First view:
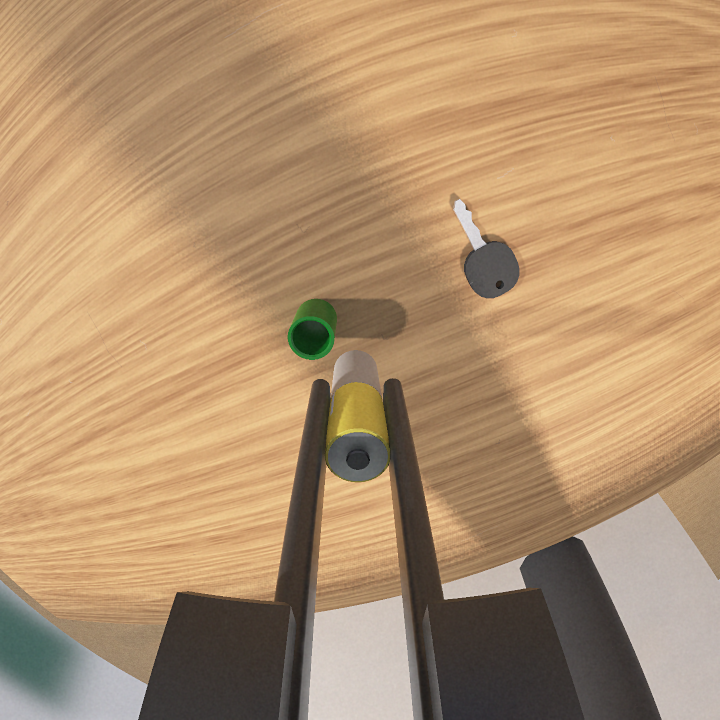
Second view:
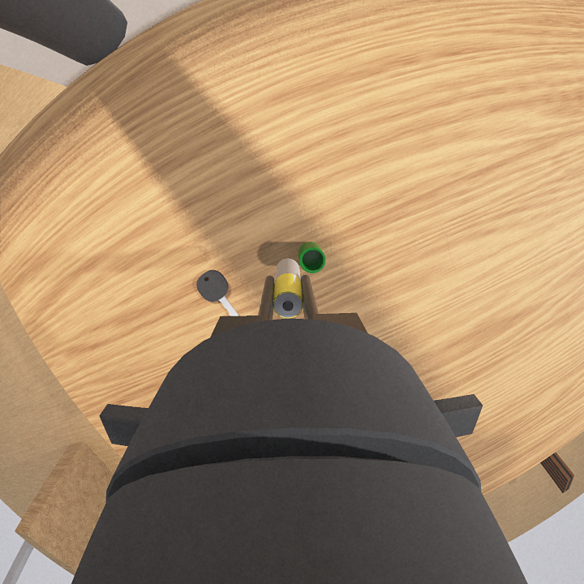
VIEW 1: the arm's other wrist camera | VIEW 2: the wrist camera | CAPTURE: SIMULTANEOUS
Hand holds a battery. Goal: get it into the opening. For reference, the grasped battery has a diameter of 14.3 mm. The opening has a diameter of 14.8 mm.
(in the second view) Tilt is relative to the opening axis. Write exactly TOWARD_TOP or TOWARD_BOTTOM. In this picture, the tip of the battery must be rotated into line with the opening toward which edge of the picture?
TOWARD_BOTTOM

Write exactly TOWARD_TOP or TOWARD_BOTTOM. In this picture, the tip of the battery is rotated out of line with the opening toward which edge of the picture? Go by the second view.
TOWARD_TOP

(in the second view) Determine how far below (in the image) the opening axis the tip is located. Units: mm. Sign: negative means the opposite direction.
0

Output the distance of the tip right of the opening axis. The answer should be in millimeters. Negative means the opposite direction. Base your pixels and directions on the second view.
-17

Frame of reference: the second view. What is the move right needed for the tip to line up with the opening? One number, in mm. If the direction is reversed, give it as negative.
17

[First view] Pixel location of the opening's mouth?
(310, 338)

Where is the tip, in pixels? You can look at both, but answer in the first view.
(355, 370)

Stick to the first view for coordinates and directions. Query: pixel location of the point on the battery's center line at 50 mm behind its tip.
(357, 457)

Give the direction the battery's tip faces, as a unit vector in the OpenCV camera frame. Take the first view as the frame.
[-0.02, -0.35, 0.94]

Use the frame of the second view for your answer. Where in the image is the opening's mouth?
(312, 260)

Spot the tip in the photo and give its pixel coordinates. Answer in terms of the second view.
(287, 269)

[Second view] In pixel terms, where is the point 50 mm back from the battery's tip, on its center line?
(287, 305)

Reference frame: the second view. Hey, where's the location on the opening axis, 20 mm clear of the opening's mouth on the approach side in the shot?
(315, 267)

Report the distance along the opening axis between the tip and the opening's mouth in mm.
26 mm

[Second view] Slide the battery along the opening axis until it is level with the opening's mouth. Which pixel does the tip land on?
(287, 259)

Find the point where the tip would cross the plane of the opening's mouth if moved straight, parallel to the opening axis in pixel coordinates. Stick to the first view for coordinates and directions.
(355, 340)
